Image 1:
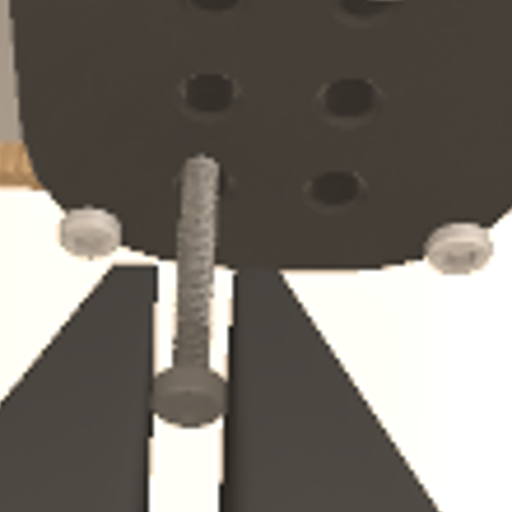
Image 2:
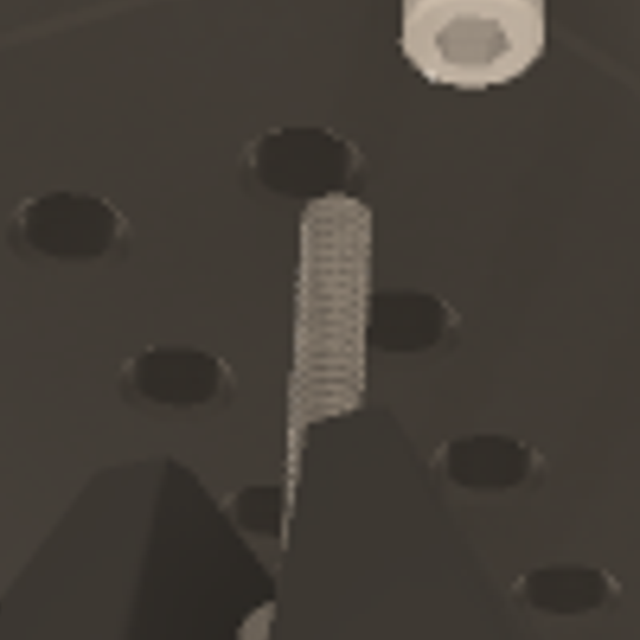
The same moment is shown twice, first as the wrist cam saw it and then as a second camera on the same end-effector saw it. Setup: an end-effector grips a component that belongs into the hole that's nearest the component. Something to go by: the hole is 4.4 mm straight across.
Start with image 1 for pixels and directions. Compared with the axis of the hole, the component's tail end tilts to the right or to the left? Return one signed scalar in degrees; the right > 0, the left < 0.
0
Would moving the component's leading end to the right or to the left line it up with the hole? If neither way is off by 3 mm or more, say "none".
none
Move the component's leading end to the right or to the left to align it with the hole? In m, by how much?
right, 0.0004 m
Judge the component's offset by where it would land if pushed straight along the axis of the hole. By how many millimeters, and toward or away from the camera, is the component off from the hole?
2.9 mm toward the camera.
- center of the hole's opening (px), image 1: [204, 188]
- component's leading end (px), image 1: [200, 167]
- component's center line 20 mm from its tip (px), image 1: [190, 367]
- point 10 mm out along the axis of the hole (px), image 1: [199, 283]
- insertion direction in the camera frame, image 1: [0.09, -0.84, 0.53]
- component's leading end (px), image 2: [337, 216]
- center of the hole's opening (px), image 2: [301, 173]
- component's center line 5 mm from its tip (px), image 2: [331, 307]
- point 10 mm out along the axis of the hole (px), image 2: [289, 359]
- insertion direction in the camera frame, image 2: [0.09, -0.84, 0.54]
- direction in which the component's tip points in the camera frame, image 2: [0.09, -0.84, 0.54]
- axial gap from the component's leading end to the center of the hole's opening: 0.0001 m
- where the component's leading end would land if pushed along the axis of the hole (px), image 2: [337, 214]
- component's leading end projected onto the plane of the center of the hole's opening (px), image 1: [200, 165]
